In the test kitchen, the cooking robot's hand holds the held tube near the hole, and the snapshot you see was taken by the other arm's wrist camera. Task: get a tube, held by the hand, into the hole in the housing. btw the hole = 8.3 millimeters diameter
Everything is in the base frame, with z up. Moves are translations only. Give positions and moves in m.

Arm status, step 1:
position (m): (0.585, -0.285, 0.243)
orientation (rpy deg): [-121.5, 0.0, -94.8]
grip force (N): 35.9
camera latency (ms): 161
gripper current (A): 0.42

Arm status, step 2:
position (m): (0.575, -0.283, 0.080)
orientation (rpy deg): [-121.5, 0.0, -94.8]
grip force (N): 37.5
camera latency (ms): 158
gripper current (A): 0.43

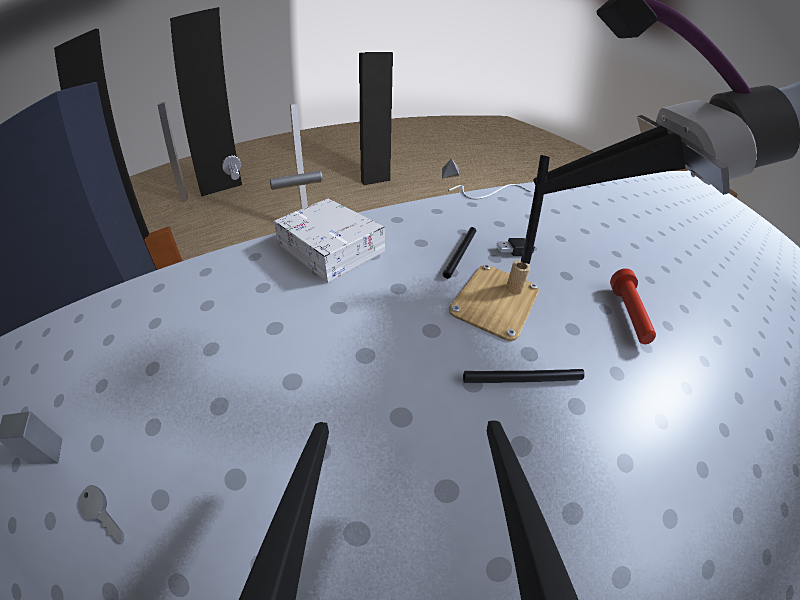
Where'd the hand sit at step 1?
(0.585, -0.285, 0.243)
